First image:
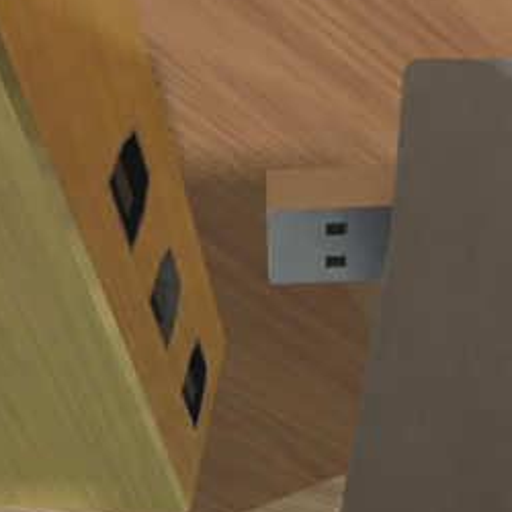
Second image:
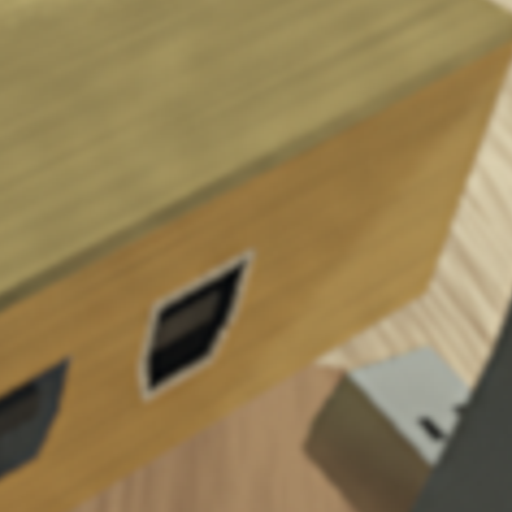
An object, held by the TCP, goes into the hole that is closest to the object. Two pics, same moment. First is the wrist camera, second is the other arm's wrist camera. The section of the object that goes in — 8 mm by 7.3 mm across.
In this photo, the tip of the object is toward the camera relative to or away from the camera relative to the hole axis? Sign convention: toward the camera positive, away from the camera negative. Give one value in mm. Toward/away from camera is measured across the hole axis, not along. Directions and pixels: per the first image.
2

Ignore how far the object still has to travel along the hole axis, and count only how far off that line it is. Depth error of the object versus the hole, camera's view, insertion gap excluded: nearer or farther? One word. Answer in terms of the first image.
nearer

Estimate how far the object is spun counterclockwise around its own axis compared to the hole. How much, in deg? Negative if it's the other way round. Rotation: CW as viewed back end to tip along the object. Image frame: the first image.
-10

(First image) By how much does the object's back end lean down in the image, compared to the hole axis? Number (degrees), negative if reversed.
-3

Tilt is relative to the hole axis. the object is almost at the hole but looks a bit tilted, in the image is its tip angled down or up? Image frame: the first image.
its tip is angled down.

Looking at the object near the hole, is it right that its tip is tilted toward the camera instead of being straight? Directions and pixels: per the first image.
Yes

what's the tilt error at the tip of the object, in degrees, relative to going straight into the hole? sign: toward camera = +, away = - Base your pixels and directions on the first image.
+11°

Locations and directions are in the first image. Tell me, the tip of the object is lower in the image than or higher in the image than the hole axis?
lower

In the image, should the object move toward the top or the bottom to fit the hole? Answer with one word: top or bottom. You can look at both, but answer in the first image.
top
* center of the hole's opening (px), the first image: x=131, y=184
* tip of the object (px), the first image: x=267, y=220
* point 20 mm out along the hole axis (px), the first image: x=350, y=189
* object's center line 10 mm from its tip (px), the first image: x=382, y=217
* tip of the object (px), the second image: x=356, y=397
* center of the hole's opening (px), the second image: x=190, y=329
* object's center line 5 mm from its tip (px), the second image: x=409, y=455
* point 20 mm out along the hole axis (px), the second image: x=428, y=504
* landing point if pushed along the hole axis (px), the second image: x=200, y=285
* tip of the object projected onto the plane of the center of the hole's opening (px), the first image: x=121, y=217
